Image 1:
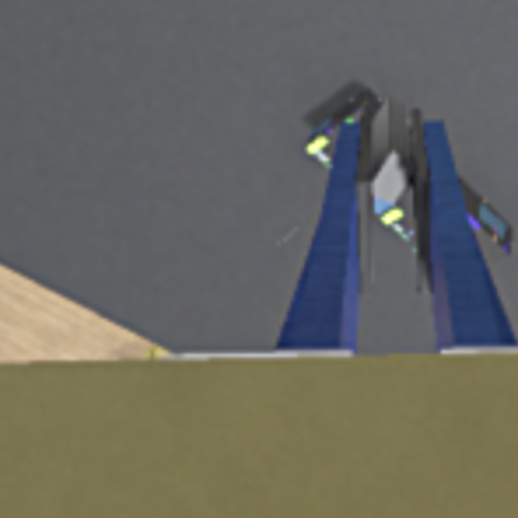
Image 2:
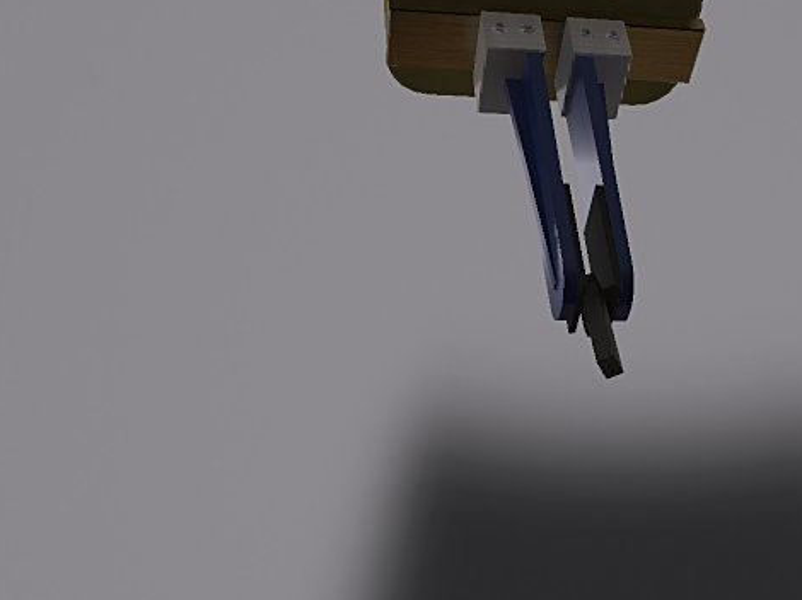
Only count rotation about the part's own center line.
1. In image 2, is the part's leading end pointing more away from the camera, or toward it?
Toward

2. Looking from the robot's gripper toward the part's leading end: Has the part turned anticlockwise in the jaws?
No
